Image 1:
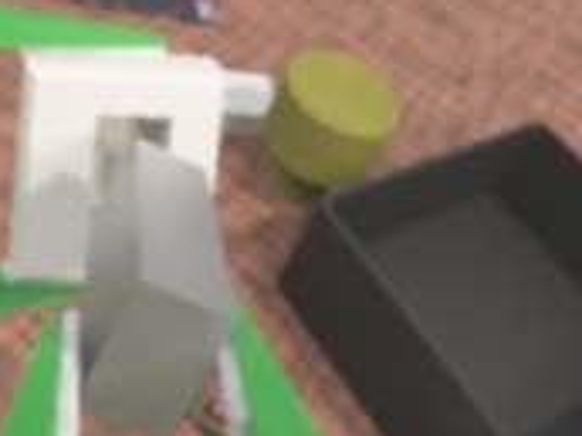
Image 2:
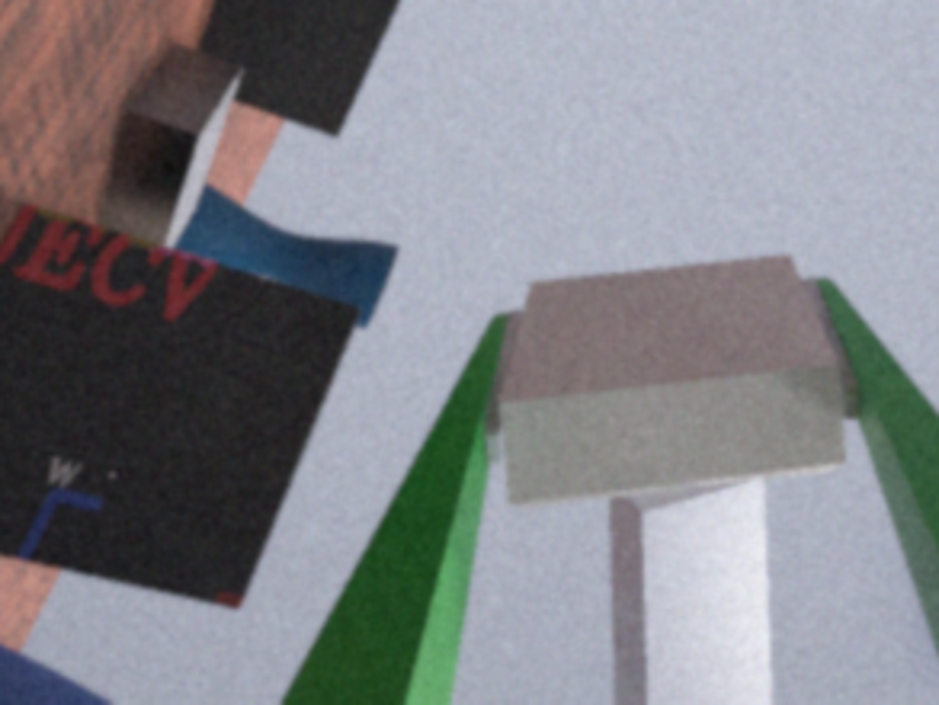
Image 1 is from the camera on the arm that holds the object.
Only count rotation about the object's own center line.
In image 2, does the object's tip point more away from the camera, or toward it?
Toward

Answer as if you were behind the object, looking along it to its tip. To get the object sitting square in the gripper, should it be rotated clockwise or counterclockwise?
Counterclockwise

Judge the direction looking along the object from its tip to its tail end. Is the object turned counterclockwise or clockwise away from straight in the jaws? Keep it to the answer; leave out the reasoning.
Counterclockwise

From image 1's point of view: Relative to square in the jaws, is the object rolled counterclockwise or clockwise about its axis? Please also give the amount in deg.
31° clockwise
